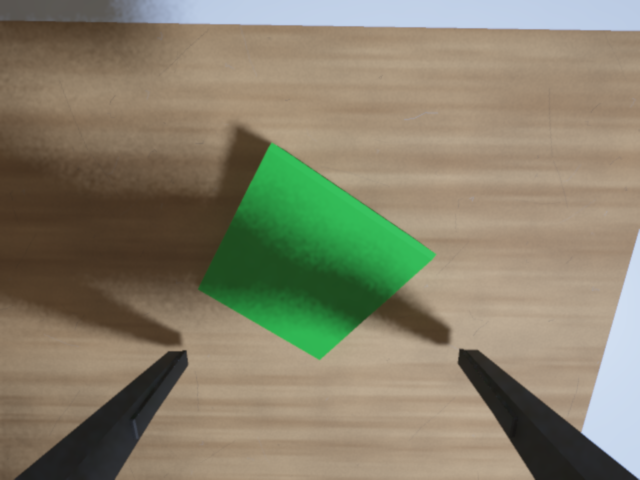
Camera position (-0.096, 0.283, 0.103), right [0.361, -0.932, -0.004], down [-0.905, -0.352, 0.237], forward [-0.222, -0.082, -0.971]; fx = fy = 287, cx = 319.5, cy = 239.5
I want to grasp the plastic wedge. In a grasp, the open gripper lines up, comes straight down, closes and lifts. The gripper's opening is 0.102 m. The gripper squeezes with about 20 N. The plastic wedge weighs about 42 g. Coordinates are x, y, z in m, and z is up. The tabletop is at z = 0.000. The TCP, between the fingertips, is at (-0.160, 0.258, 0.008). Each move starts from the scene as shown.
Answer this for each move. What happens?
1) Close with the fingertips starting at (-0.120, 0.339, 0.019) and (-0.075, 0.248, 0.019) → It slips out as the fingers close.
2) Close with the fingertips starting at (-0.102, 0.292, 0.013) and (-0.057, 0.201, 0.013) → A finger hits the plastic wedge on the way in.
